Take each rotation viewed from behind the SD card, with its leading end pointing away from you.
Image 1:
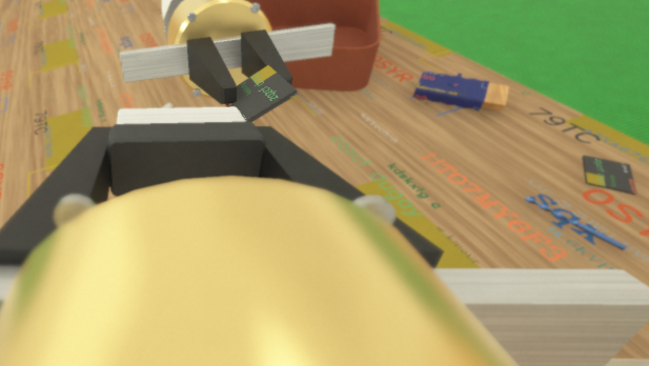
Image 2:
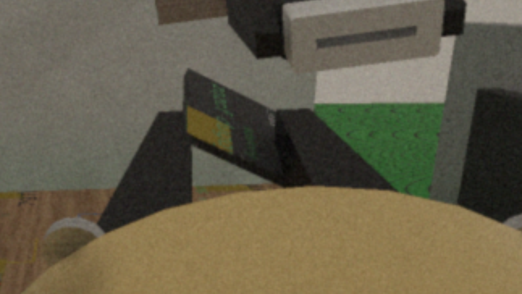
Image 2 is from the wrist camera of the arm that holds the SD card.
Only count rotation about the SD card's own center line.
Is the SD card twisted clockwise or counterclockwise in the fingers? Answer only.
clockwise

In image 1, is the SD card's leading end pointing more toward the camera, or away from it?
toward

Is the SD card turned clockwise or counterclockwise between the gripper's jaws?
clockwise
